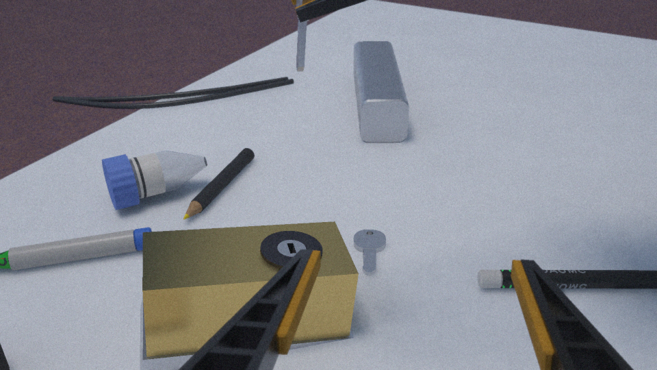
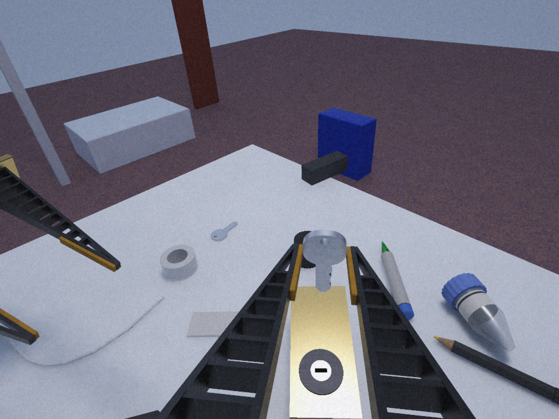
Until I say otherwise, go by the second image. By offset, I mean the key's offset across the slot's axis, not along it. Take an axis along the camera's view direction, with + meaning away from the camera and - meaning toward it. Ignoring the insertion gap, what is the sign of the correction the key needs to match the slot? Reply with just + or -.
-
